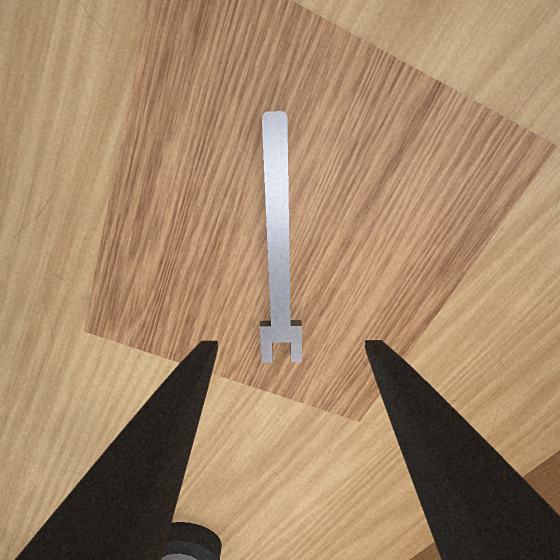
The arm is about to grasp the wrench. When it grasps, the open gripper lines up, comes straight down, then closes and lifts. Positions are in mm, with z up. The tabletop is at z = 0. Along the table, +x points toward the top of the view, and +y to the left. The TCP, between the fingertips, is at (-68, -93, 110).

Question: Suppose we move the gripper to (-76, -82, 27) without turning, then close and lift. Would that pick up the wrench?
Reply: No

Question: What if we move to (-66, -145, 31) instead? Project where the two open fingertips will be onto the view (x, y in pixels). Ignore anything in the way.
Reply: (322, 268) and (413, 268)

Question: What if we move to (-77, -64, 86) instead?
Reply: (167, 331) and (288, 330)
